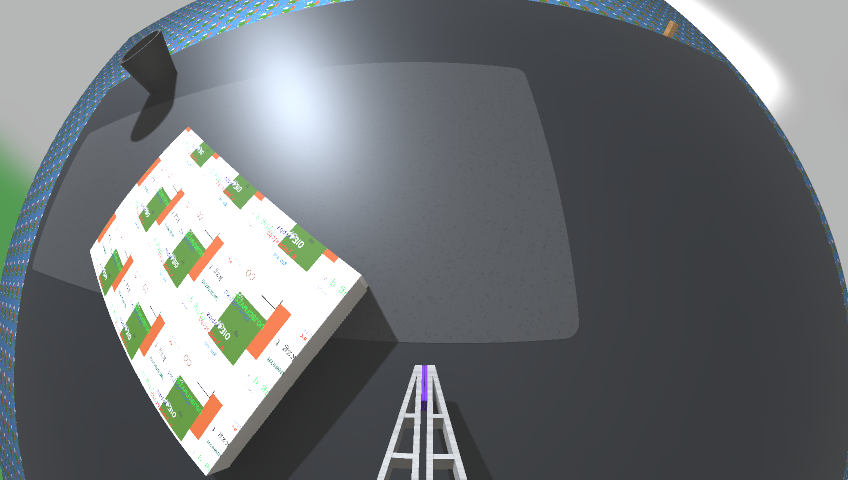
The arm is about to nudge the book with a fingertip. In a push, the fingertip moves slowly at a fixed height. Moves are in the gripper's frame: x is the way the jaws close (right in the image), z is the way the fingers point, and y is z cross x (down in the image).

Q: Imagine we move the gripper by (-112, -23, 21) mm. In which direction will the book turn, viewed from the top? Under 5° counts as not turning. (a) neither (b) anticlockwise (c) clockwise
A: a

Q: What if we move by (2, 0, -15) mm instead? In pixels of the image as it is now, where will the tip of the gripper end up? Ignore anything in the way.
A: (429, 394)

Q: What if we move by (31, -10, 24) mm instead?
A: (485, 324)

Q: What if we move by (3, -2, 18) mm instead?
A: (432, 343)
